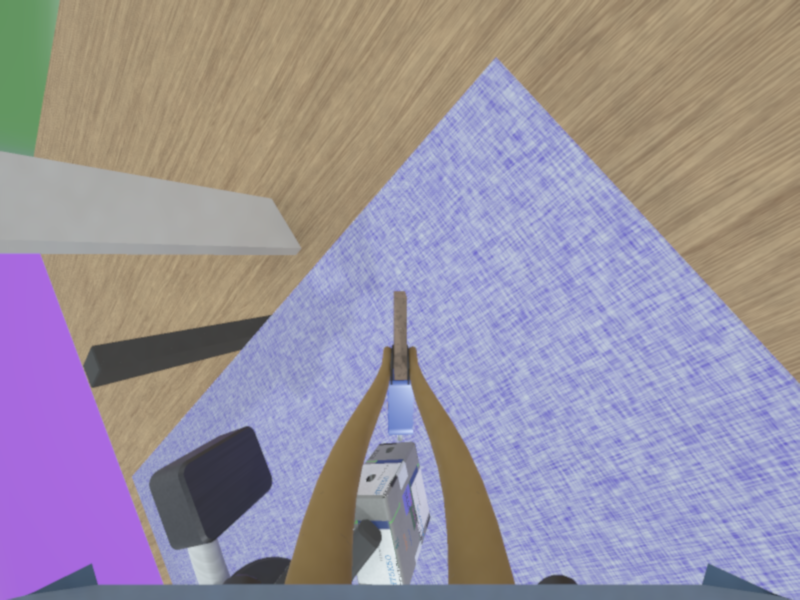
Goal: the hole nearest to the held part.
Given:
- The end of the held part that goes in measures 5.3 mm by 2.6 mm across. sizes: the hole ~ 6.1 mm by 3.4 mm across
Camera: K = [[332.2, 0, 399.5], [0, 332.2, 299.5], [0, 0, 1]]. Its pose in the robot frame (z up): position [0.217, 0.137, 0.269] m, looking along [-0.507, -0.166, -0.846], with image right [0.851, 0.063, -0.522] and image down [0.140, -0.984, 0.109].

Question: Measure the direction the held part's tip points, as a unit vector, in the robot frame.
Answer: [0.01, -1.00, -0.10]
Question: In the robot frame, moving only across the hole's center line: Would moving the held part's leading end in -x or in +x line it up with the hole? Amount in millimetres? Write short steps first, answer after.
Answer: Move right ≈ -6.1 mm, along [0.75, 0.24, -0.62]
Move away from the camera ≈ 2.3 mm, along [-0.59, -0.18, -0.79]
x: -6.1 × 0.75 + 2.3 × -0.59 = -5.9 mm
Final answer: -x, 5.9 mm
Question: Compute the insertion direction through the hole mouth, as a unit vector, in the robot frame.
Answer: [0.30, -0.95, -0.01]
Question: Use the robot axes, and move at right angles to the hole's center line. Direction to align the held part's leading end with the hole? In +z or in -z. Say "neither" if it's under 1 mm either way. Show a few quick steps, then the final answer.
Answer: Move right ≈ -6.1 mm, along [0.75, 0.24, -0.62]
Move away from the camera ≈ 2.3 mm, along [-0.59, -0.18, -0.79]
z: -6.1 × -0.62 + 2.3 × -0.79 = 2.0 mm
Final answer: +z
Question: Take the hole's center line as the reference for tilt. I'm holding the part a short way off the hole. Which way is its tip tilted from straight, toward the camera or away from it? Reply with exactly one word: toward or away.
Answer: away
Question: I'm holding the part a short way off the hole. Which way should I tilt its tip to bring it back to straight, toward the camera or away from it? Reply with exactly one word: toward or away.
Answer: toward
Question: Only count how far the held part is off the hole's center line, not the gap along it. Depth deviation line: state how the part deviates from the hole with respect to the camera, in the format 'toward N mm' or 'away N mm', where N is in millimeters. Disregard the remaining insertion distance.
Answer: toward 2.3 mm
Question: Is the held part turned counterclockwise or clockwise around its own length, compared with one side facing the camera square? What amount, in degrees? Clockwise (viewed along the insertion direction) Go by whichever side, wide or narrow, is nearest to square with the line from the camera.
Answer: Hard to tell from this view: somewhere between 3 degrees clockwise and 40 degrees counterclockwise. I'd look again from closer, or from another side.
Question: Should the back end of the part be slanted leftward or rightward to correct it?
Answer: It should be slanted leftward.
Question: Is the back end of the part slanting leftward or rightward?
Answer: It slants rightward.
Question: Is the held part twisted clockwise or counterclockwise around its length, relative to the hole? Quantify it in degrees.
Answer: Unclear from this view: probably between 4 degrees clockwise and 39 degrees counterclockwise. I'd look again from closer, or from another side.
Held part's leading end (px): (399, 438)
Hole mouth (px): (389, 449)
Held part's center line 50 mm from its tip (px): (399, 341)
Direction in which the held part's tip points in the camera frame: [0.00, 0.97, 0.24]
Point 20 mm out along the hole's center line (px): (381, 409)
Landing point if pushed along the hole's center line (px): (402, 448)
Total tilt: 18 degrees
